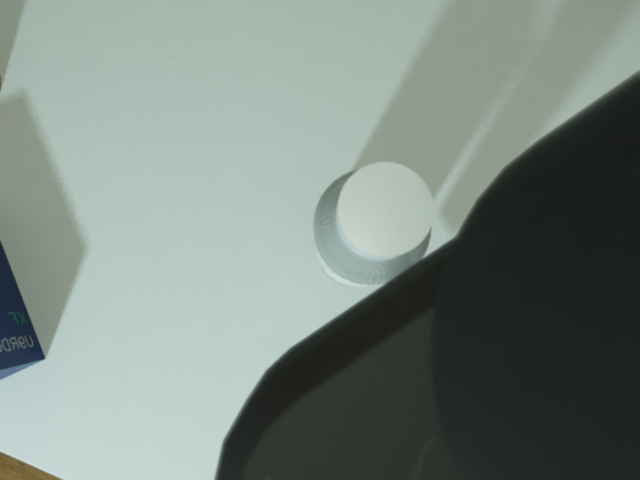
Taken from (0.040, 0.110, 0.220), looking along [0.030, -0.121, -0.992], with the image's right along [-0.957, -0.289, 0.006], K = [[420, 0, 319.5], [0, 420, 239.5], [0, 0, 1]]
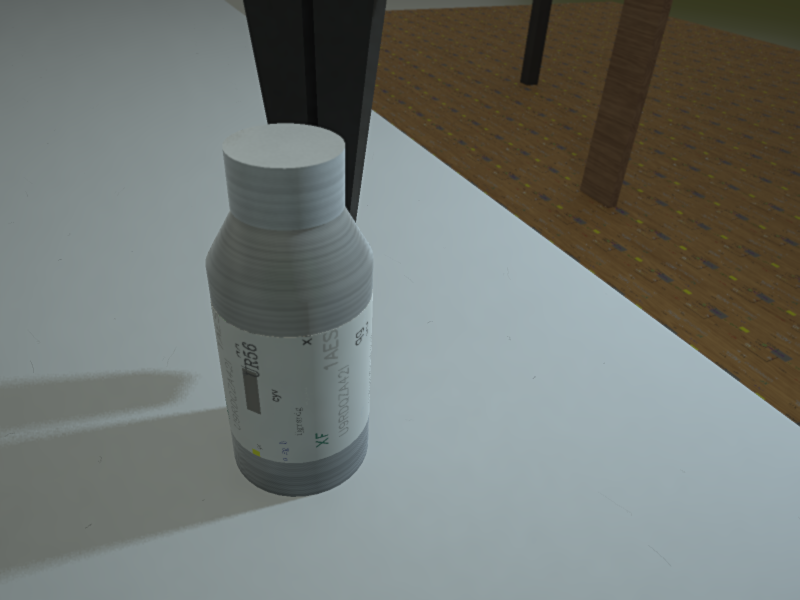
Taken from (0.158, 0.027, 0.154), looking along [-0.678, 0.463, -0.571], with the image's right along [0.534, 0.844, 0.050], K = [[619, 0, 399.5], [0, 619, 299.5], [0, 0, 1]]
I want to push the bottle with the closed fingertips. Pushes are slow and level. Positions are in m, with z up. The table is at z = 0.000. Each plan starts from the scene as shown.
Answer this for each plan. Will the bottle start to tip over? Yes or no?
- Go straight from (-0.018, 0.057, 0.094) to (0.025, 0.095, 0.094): Yes
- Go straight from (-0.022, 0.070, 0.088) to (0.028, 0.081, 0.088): Yes
